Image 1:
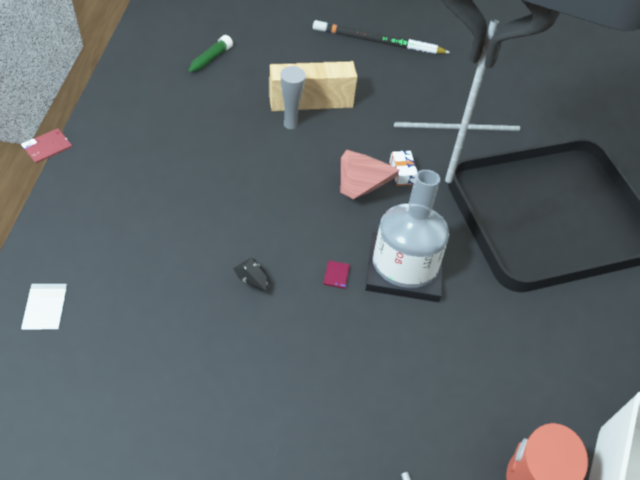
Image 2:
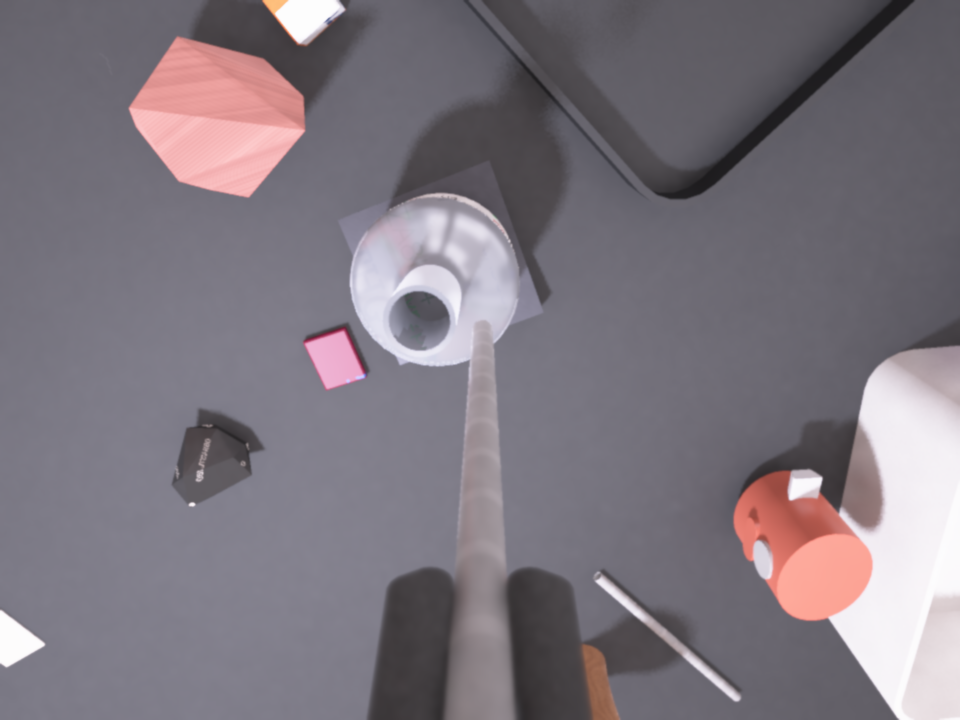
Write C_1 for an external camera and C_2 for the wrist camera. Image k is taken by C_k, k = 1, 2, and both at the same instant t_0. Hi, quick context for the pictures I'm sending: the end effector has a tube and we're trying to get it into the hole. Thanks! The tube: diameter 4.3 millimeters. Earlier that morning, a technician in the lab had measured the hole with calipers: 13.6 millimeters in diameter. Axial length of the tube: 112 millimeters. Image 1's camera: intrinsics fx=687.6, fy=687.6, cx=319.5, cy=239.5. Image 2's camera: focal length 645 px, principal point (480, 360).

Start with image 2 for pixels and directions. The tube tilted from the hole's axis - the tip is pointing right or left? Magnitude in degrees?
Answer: 0°
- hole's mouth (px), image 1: (428, 177)
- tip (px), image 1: (448, 180)
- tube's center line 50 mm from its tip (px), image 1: (467, 116)
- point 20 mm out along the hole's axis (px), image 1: (434, 153)
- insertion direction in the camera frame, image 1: [-0.09, 0.70, 0.70]
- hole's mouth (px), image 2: (419, 321)
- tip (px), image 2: (482, 329)
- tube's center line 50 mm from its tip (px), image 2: (481, 415)
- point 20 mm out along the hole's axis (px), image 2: (409, 345)
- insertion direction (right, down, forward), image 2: [0.01, -0.28, 0.96]
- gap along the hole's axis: 4.6 mm
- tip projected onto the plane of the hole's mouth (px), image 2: (482, 324)
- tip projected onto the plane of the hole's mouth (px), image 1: (447, 185)
